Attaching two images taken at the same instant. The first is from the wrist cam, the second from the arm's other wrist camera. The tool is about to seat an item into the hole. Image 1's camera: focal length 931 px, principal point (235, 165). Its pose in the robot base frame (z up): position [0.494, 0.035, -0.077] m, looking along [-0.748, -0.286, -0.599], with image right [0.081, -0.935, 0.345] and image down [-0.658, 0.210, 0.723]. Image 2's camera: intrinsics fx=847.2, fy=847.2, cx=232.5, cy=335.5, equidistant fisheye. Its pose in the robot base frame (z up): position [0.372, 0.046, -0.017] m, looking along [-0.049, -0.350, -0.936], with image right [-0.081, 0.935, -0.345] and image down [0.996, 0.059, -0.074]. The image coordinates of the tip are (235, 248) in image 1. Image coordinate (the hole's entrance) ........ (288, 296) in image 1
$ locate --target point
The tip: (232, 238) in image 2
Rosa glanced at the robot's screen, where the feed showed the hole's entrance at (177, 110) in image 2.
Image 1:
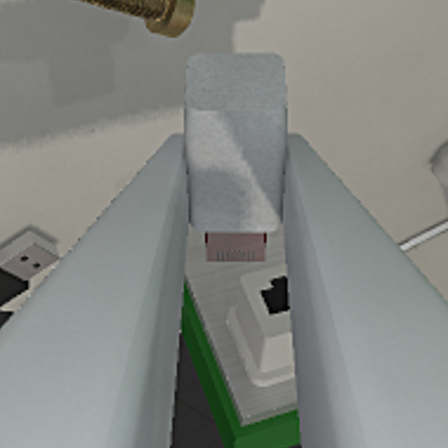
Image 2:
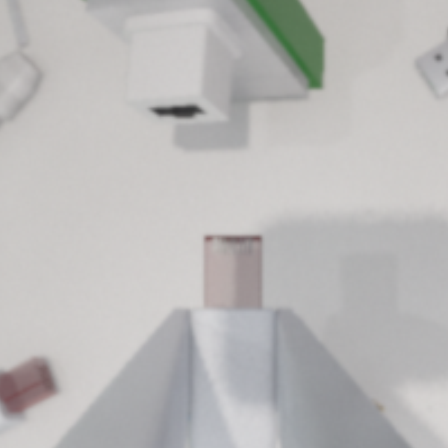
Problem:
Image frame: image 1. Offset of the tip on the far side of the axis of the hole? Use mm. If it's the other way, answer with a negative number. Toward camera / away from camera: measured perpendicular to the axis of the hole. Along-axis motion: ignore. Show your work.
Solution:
Image 1: tip at (235, 248), hole at (288, 296)
Image 2: tip at (232, 238), hole at (177, 110)
Let g be the gap along the axis, d the offset away from image 1's camera, and s the offset to the right in image 1
s ≈ -12.7 mm
In image 1 it looks 7.2 mm out along the axis: 0.55 g + 0.83 d + 0.04 s = 7.2
In image 2 it looks 24.9 mm out along the axis: 0.95 g + 0.31 d - 0.02 s = 24.9
Solving: g = 29.2 mm, d = -10.1 mm
=> -10.1

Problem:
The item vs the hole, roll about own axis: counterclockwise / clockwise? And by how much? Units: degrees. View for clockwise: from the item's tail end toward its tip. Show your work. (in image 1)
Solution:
Across its tip, its midline runs from (206, 248) to (264, 248)
Matched to the hole, that would run from (208, 257) to (262, 240)
So it's rolled about 20° clockwise
=> Clockwise, 20 degrees

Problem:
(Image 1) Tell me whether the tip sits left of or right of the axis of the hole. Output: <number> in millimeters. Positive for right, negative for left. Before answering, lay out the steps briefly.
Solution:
Tip at (235, 248), hole at (288, 296)
Gap along the axis ≈ 29.2 mm
Pushed straight in, it lands at (227, 325)
Its miss has a component of 56.0 px left
Scale that way ≈ 4.4 px/mm
Offset = 56.0 / 4.4 = 12.7 mm
=> -12.7

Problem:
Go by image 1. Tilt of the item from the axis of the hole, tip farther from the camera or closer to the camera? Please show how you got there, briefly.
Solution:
Tip at (235, 248)
30 mm back along its center line: (235, 152)
If it were straight, that would be at (246, 149)
The difference has a component of 4.7 px closer to the camera
At about 4.23 px/mm, that's 4.7 / 4.23 = 1.1 mm
Its tail end leans asin(1.1 / 30) = 2° that way, so its tip points farther from the camera
=> Farther
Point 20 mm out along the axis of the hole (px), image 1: (298, 245)
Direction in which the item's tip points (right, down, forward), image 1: [0.00, 0.63, 0.77]
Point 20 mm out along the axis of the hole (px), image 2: (170, 198)
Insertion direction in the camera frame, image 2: [0.06, -1.00, 0.06]
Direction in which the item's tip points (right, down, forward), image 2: [0.00, -1.00, 0.08]
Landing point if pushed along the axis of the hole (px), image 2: (241, 102)

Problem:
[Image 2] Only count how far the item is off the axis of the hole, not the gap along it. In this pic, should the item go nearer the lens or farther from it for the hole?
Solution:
Farther

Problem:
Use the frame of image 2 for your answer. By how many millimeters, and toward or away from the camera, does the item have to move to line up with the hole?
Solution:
8.8 mm away from the camera.
